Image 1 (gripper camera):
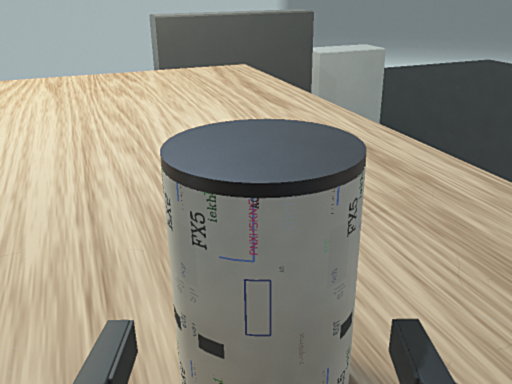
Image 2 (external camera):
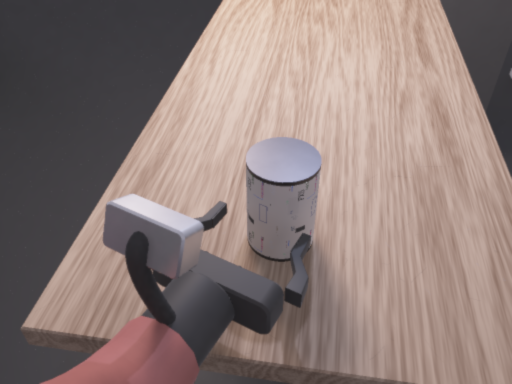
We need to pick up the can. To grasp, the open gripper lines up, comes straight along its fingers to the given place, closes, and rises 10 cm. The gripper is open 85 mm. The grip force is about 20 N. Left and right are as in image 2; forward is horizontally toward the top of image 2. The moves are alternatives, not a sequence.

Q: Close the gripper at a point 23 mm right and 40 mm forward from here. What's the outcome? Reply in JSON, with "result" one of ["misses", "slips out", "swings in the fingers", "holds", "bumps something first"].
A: {"result": "holds"}

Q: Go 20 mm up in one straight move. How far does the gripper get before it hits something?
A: All the way

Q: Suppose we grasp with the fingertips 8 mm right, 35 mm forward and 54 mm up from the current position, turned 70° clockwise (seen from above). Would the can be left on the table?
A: No.

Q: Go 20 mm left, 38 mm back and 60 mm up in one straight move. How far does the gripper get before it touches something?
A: All the way

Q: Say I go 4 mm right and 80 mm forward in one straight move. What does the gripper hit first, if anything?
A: The can

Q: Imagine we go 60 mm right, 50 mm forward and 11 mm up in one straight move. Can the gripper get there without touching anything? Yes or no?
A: No
